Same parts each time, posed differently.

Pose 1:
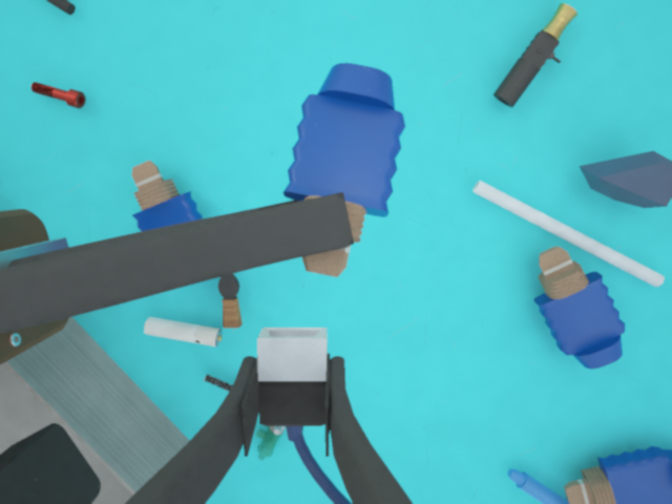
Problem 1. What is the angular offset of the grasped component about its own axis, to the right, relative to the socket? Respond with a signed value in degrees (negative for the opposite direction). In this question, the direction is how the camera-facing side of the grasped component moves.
0.0
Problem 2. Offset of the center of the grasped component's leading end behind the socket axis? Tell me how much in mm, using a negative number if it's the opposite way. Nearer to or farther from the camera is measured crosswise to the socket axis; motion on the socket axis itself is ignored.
+2.7
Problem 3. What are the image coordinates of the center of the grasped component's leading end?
(321, 274)
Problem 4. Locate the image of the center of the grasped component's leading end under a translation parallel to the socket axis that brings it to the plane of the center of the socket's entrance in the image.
(322, 329)
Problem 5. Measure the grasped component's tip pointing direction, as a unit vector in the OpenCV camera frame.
[-0.19, 0.98, -0.09]

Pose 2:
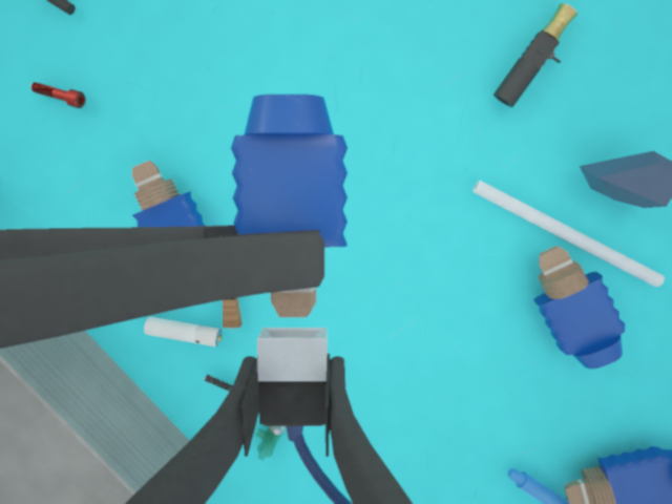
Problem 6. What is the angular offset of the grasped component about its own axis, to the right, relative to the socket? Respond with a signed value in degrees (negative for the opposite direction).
0.0
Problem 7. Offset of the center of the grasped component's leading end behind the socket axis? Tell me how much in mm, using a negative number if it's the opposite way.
+0.2
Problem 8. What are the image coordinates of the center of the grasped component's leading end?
(293, 316)
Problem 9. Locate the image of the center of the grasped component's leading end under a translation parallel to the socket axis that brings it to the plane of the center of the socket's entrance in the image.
(293, 332)
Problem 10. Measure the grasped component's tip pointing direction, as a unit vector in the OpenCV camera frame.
[0.00, 0.99, 0.16]

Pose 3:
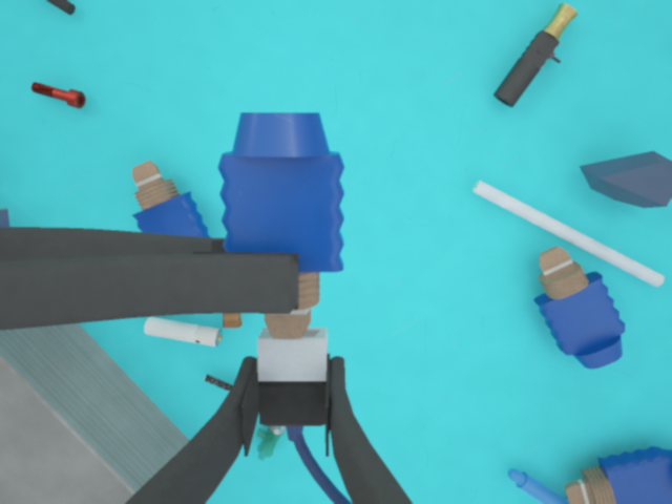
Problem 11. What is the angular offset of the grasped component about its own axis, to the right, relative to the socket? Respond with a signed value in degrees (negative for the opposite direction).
0.0
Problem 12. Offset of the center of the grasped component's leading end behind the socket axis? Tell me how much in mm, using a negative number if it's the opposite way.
-4.3
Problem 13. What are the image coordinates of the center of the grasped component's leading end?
(287, 336)
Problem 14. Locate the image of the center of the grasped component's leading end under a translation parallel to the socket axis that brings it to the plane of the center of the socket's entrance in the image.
(287, 337)
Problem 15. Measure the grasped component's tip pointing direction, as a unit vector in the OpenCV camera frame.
[0.00, 0.96, 0.29]

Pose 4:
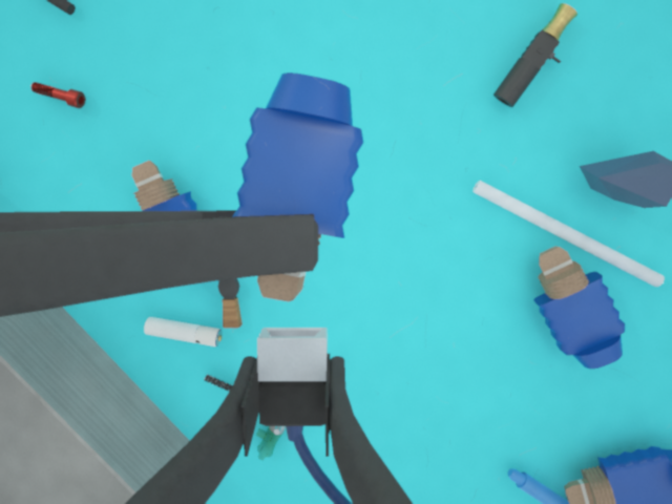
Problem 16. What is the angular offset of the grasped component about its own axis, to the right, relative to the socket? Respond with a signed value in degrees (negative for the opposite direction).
+0.9
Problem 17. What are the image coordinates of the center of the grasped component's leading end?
(276, 298)
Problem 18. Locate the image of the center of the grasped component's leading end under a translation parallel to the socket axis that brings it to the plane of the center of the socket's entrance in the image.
(277, 332)
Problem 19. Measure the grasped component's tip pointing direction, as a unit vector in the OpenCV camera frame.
[-0.19, 0.97, 0.11]
